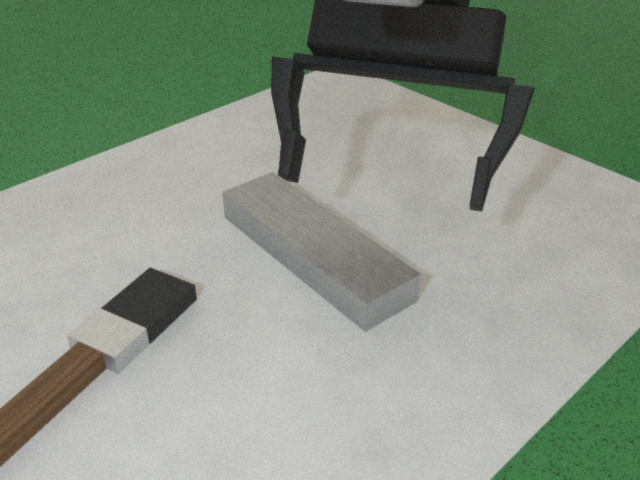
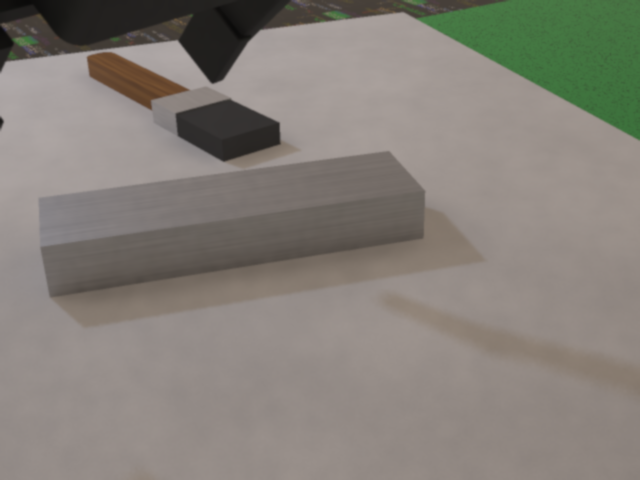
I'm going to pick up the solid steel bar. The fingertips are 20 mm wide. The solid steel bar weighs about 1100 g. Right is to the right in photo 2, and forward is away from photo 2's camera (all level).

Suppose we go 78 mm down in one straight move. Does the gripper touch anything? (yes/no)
yes
